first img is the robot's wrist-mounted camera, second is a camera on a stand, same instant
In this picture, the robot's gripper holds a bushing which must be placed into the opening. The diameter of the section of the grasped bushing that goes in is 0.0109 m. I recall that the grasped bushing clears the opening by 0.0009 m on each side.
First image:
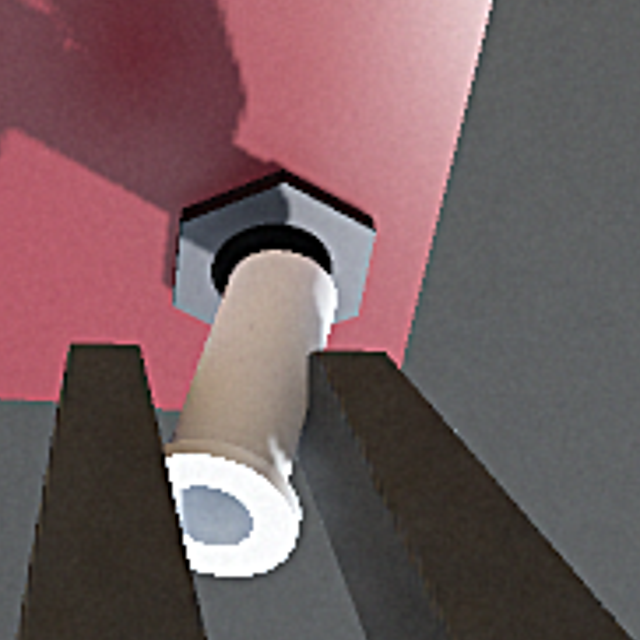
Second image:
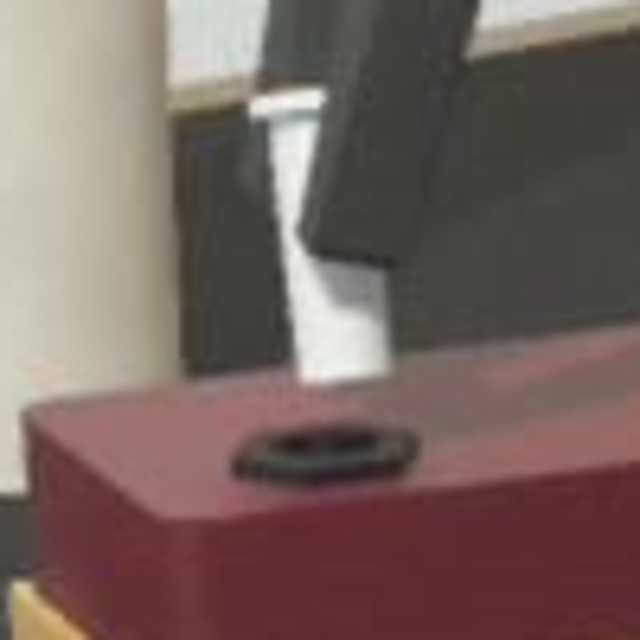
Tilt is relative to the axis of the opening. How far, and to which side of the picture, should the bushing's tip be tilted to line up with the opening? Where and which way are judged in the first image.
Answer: 14° to the left
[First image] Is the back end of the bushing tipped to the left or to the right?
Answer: left
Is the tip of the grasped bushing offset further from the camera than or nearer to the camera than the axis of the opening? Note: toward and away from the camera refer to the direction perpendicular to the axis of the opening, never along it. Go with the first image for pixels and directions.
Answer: Nearer
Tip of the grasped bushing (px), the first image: (281, 293)
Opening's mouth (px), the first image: (270, 270)
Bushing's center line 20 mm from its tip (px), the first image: (241, 419)
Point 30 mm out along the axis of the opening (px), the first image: (288, 469)
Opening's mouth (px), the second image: (325, 443)
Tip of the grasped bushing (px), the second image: (347, 377)
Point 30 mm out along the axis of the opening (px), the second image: (311, 190)
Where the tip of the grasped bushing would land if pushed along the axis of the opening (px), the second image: (350, 441)
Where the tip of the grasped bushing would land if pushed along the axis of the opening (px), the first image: (277, 248)
